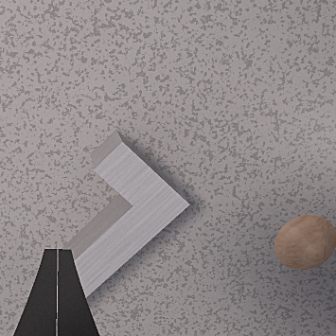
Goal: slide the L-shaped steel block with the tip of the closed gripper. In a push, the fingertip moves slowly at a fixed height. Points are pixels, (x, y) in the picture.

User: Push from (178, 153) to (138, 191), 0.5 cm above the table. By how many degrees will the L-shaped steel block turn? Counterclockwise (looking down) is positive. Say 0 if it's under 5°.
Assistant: 0
